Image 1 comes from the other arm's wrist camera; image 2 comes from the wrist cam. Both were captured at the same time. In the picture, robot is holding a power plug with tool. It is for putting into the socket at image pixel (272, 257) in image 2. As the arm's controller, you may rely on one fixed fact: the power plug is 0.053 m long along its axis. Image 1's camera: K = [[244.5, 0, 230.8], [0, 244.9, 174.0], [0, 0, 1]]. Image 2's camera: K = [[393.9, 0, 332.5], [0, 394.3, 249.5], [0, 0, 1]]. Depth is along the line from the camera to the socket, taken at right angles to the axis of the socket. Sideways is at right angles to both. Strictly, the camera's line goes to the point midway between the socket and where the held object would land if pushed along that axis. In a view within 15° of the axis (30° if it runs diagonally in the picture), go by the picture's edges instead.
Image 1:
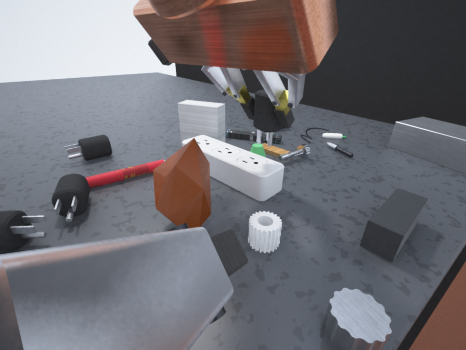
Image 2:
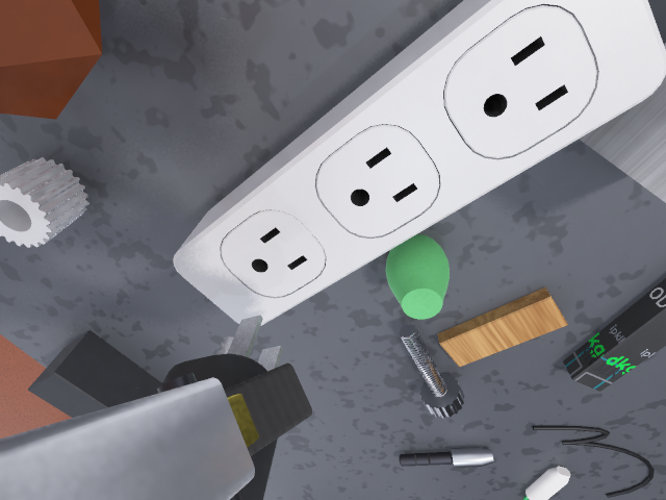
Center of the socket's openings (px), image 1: [251, 161]
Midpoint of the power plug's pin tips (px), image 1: [266, 143]
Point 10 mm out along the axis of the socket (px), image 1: [252, 153]
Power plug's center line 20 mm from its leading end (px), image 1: [267, 125]
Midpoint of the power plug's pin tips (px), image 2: [248, 337]
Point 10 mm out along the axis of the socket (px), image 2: [265, 275]
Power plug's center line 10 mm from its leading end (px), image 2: [237, 363]
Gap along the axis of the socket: 21.9 mm
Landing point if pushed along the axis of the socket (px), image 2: [265, 290]
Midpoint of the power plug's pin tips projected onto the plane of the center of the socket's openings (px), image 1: [264, 162]
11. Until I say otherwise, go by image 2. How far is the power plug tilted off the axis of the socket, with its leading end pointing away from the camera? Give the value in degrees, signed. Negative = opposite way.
-0.7
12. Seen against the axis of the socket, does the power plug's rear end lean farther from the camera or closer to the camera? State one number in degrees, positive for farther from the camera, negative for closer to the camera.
0.7
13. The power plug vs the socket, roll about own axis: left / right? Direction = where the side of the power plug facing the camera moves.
Right
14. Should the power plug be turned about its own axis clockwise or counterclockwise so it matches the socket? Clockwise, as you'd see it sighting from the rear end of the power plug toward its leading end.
Counterclockwise
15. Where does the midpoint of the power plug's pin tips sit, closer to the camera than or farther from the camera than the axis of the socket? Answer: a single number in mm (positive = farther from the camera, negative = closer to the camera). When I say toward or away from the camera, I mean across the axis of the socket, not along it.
14.3
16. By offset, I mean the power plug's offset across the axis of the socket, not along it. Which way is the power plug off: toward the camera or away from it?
Away from the camera, 14.3 mm.
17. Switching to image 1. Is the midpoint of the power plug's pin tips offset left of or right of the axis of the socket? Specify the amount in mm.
14.4 mm right
